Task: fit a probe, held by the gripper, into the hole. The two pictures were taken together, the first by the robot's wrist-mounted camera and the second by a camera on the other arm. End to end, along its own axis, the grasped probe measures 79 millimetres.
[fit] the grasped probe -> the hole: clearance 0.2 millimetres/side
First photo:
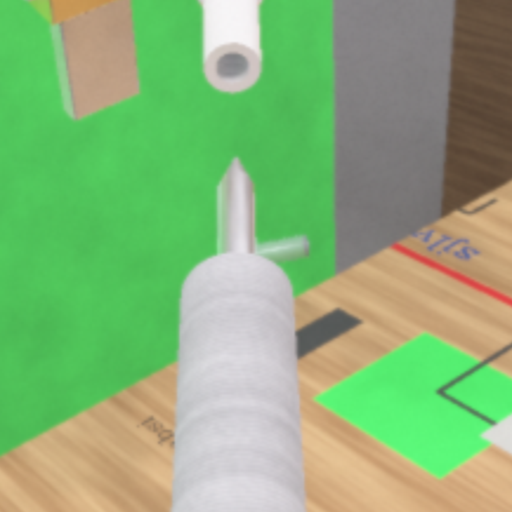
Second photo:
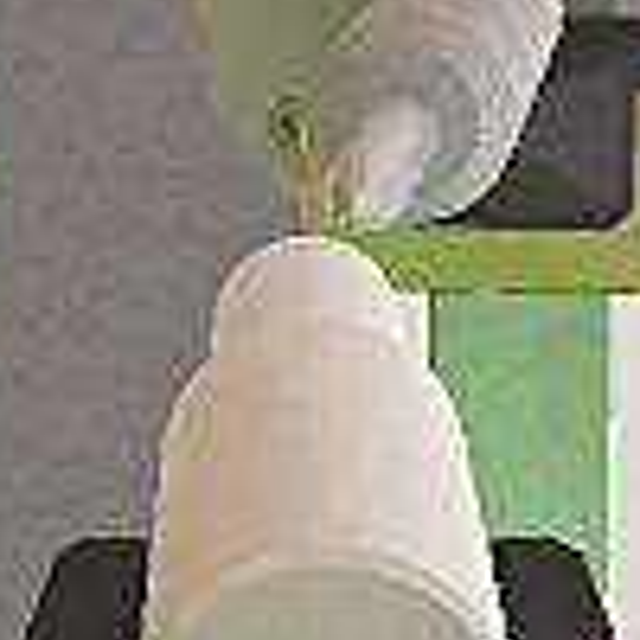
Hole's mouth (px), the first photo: [232, 67]
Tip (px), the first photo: [235, 160]
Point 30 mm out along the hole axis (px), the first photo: [236, 213]
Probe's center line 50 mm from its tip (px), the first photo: [237, 427]
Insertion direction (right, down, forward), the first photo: [0.00, -0.84, 0.54]
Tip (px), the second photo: [349, 214]
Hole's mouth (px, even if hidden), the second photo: [306, 328]
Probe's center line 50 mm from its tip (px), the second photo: [442, 65]
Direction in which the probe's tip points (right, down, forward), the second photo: [-0.13, 0.29, -0.95]
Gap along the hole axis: 22.8 mm
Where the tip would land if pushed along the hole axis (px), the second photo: [363, 325]
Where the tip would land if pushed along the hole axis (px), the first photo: [232, 52]
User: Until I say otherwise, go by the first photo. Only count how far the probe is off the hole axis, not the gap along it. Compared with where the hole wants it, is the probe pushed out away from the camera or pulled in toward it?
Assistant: Pulled in
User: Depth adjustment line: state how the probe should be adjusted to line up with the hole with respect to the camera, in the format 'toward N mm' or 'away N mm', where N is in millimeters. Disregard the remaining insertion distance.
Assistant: away 2.4 mm
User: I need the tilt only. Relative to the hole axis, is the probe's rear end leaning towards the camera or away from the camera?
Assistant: Towards
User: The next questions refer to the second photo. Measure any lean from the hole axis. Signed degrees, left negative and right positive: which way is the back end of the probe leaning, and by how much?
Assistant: +9°
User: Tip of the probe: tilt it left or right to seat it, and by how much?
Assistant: Right by 9°
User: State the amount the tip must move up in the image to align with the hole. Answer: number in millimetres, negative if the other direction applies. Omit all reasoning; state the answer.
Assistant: -0.1
